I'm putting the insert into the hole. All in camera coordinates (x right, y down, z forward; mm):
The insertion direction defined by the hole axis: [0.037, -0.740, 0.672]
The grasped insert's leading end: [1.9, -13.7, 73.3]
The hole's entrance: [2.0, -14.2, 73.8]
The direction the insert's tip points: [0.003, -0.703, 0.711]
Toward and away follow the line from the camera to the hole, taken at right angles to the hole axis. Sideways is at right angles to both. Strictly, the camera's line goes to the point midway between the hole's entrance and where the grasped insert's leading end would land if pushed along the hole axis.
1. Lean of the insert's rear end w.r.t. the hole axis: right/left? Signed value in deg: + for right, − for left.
2
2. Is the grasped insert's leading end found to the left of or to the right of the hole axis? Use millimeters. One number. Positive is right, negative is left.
0.0
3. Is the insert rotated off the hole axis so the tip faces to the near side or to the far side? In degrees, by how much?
Far side, 3 degrees
